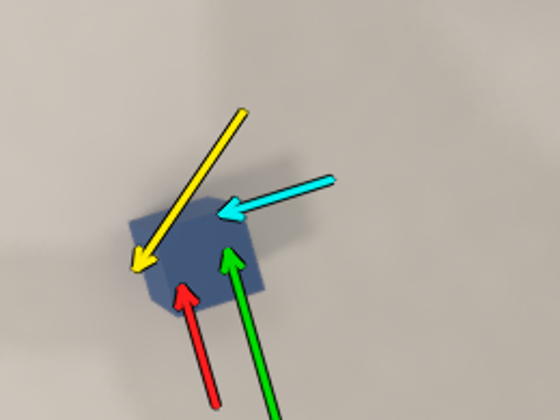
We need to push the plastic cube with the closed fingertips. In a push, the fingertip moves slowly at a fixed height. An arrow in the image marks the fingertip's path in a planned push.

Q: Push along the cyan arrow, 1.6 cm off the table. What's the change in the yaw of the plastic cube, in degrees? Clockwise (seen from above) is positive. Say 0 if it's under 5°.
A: -28
